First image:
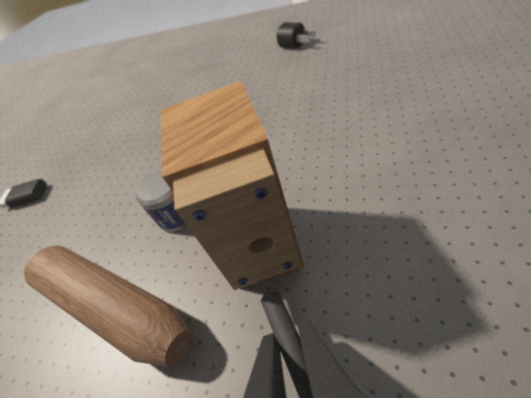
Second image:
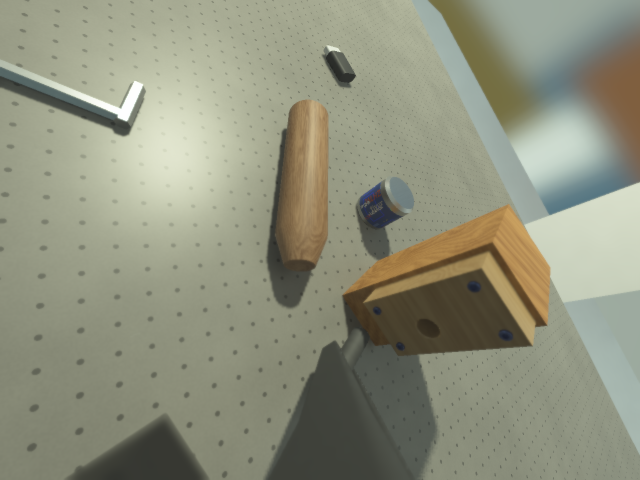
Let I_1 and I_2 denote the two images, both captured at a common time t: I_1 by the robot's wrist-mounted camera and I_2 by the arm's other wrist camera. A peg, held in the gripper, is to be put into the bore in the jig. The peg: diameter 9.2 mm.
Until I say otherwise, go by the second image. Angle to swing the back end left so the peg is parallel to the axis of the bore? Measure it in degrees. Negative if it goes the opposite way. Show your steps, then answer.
Tip at (362, 332)
10 mm back along its center line: (353, 347)
If it were straight, that would be at (351, 345)
The difference has a component of 2.3 px right
At about 2.22 px/mm, that's 2.3 / 2.22 = 1.0 mm
Its back end leans asin(1.0 / 10) = 6° that way, so its tip points left
Final answer: 6
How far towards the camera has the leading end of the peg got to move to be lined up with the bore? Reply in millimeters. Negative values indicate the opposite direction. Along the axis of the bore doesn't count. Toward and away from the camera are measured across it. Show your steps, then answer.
The second image: tip at (362, 332), bore at (427, 329)
The first image: tip at (269, 295), bore at (262, 246)
Let g be the gap along the axis, d the offset away from the second image's camera, and s the offset to the right in the second image
s ≈ -22.0 mm
In the second image it looks 17.9 mm out along the axis: 0.71 g + 0.7 d + 0.09 s = 17.9
In the first image it looks -3.4 mm across the axis (right is positive): 0.59 d + 0.81 s = -3.4
Solving: g = 3.9 mm, d = 24.4 mm
Final answer: 24.4
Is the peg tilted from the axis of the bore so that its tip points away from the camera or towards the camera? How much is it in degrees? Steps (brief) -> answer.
Tip at (362, 332)
10 mm back along its center line: (353, 347)
If it were straight, that would be at (351, 345)
The difference has a component of 0.7 px away from the camera
At about 1.22 px/mm, that's 0.7 / 1.22 = 0.6 mm
Its back end leans asin(0.6 / 10) = 3° that way, so its tip points towards the camera
Final answer: towards, 3°
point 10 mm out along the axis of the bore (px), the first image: (269, 268)
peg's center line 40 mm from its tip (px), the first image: (310, 392)
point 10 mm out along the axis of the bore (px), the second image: (419, 345)
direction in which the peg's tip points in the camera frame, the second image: [0.54, -0.50, 0.68]
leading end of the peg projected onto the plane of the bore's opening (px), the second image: (365, 327)
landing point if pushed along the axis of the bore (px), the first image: (267, 288)
